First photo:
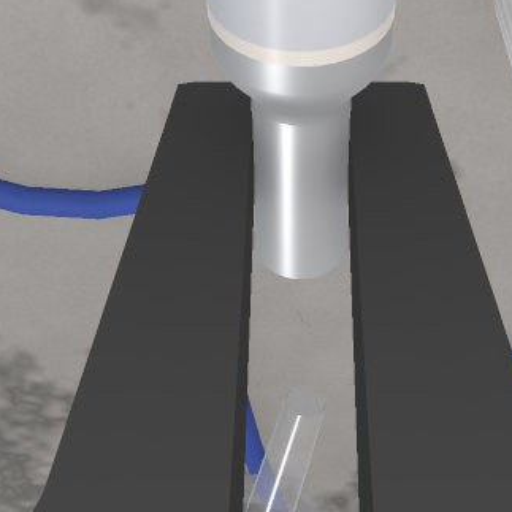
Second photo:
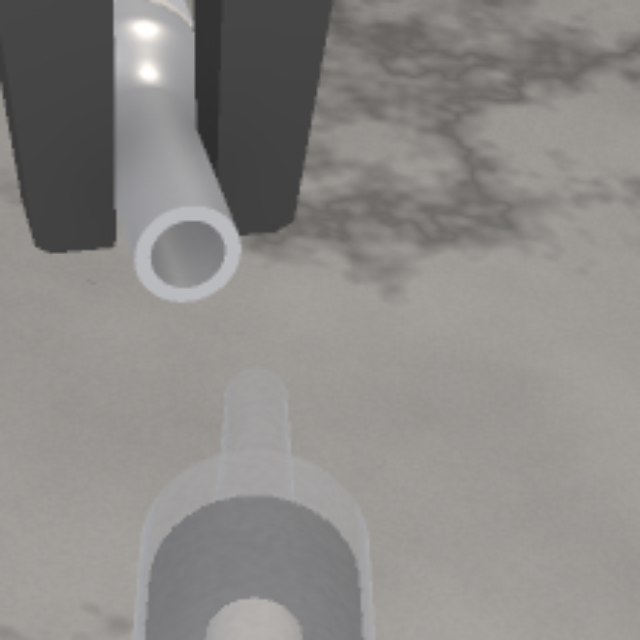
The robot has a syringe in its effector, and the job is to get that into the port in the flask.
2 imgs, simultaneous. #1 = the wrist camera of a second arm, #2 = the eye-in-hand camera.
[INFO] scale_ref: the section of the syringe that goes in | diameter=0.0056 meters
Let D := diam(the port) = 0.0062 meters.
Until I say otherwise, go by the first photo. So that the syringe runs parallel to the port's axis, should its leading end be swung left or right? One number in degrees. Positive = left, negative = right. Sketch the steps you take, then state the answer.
Leading end at x=306, y=401
10 mm back along its center line: x=286, y=461
If it were straight, that would be at x=305, y=452
The difference has a component of 19.3 px left
At about 8.74 px/mm, that's 19.3 / 8.74 = 2.2 mm
Its tail end leans asin(2.2 / 10) = 13° that way, so its leading end points right
Final answer: 13
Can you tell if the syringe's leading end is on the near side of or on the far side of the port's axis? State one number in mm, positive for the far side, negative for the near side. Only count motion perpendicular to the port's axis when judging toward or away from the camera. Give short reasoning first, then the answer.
The first photo: leading end at x=306, y=401, port at x=301, y=244
The second photo: leading end at x=256, y=395, port at x=187, y=254
Let g be the gap along the axis, d the offset away from the first photo's camera, and s the offset to the right in the first photo
s ≈ 0.5 mm
In the first photo it looks 17.0 mm out along the axis: 0.66 g - 0.75 d = 17.0
In the second photo it looks 11.2 mm out along the axis: 0.55 g + 0.8 d + 0.25 s = 11.2
Solving: g = 23.3 mm, d = -2.2 mm
Final answer: -2.2
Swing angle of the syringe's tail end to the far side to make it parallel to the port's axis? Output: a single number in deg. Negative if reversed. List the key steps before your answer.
Leading end at x=306, y=401
10 mm back along its center line: x=286, y=461
If it were straight, that would be at x=305, y=452
The difference has a component of 10.3 px to the near side
At about 7.8 px/mm, that's 10.3 / 7.8 = 1.3 mm
Its tail end leans asin(1.3 / 10) = 7° that way, so its leading end points to the far side
Final answer: 7
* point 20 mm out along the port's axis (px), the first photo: x=301, y=367
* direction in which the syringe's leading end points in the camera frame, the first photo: [0.22, -0.83, -0.51]
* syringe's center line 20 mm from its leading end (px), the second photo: x=254, y=535
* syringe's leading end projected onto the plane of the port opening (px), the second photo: x=194, y=231
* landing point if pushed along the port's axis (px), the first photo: x=306, y=260
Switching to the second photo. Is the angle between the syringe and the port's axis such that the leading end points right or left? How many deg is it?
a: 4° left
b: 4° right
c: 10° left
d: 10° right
d
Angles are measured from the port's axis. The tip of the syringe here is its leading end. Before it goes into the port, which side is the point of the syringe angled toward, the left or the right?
It's angled toward the right.
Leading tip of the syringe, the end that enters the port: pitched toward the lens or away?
Away
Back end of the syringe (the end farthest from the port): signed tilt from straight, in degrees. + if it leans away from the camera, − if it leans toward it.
-11°
